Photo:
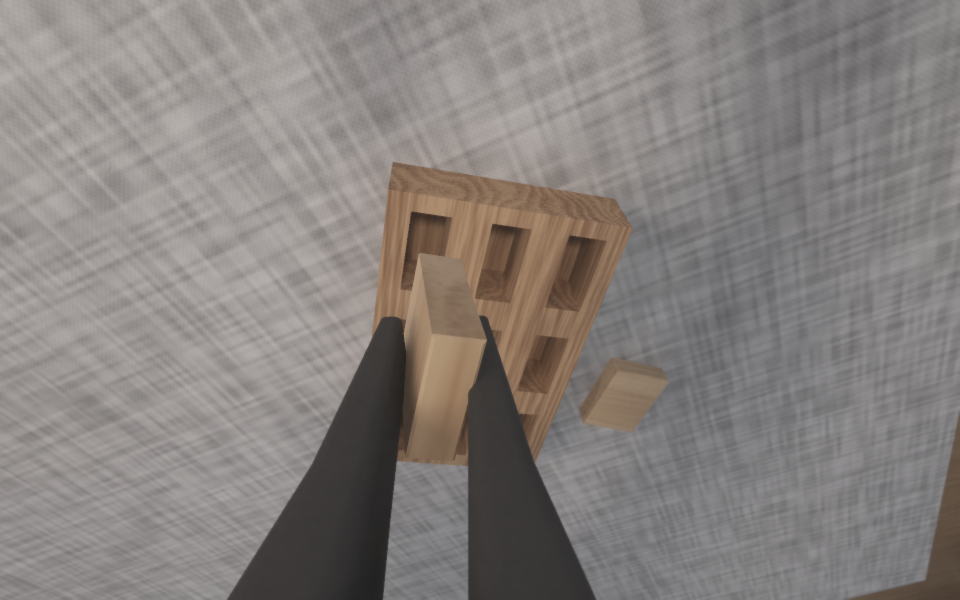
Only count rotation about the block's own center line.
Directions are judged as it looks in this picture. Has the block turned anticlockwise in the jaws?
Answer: no
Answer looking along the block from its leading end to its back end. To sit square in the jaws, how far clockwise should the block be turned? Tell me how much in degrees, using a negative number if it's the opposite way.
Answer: 13
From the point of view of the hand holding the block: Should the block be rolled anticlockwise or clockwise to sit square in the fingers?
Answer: anticlockwise
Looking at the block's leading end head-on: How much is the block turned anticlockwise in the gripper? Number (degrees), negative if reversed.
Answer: 13
